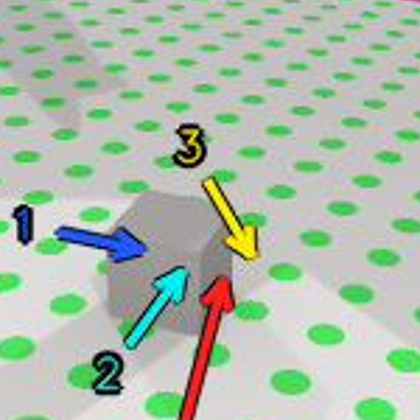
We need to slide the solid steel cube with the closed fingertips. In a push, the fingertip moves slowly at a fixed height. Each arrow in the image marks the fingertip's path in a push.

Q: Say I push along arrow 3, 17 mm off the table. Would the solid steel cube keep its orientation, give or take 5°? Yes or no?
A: No
